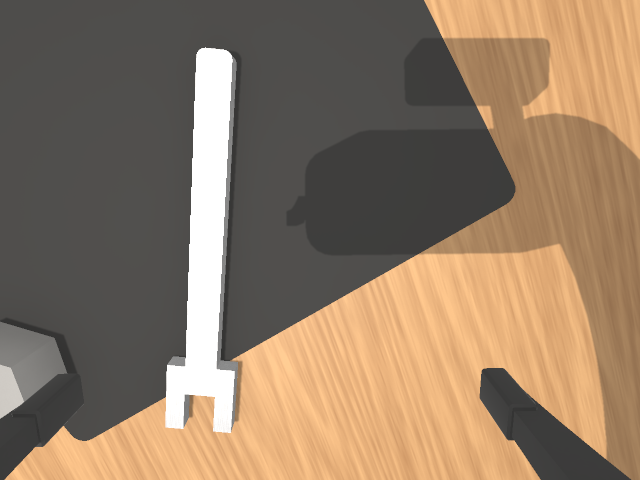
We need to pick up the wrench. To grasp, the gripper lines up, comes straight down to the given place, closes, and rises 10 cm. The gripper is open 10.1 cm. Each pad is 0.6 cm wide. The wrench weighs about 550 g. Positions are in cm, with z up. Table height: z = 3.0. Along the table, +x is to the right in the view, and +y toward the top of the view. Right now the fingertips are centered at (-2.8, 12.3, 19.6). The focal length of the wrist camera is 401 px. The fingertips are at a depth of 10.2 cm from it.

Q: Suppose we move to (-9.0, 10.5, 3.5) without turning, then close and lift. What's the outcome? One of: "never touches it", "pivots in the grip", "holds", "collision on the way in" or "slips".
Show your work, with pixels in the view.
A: Open fingertips: (131, 275) and (285, 273)
Their height above the table: 0.5 cm
Way in: clear.
The fingers overlap it by 0.7 cm from their tips.
Width at the pads: 2.1 cm
Once gripped, the pads press on it about 5° from head-on.
Weight: about 550 g
Center of mass: (207, 272), 0.1 cm horizontally from the middle of where it's gripped
The pads can hold that.
Answer: holds
